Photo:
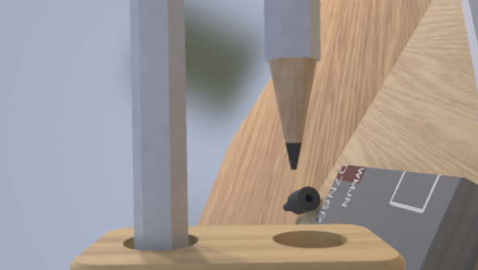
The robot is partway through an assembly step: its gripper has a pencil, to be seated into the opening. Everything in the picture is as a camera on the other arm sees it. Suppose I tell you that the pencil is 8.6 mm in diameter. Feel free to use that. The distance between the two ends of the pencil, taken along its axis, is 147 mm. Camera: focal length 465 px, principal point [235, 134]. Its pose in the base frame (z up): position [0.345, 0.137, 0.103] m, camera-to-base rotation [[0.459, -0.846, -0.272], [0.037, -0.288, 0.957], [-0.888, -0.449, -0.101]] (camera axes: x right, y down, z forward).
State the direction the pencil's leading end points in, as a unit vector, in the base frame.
[-0.84, -0.29, -0.46]
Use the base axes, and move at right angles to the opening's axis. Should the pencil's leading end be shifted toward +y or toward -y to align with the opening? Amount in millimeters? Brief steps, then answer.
Move to the right ≈ 2.4 mm, along [0.50, -0.09, -0.86]
Move further from the camera ≈ 2.7 mm, along [-0.19, 0.96, -0.22]
y: 2.4 × -0.09 + 2.7 × 0.96 = 2.4 mm
So: 2.4 mm +y
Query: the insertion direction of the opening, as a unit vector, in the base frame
[-0.84, -0.28, -0.46]
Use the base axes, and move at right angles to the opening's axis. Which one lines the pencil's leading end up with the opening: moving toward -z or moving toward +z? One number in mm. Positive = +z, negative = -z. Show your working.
Move to the right ≈ 2.4 mm, along [0.50, -0.09, -0.86]
Move further from the camera ≈ 2.7 mm, along [-0.19, 0.96, -0.22]
z: 2.4 × -0.86 + 2.7 × -0.22 = -2.7 mm
So: -2.7
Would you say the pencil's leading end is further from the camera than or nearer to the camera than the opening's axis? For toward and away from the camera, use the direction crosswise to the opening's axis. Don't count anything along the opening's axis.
Nearer
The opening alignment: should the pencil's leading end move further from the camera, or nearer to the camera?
Further
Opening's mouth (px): [309, 238]
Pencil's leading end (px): [293, 169]
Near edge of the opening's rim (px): [310, 248]
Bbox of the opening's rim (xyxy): [272, 230, 348, 248]
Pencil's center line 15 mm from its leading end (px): [292, 72]
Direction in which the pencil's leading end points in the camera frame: [0.01, 1.00, 0.00]
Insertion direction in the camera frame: [0.02, 1.00, 0.01]
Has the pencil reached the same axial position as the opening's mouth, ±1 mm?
No
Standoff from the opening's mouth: 11.3 mm
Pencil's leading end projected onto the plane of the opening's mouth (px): [294, 242]
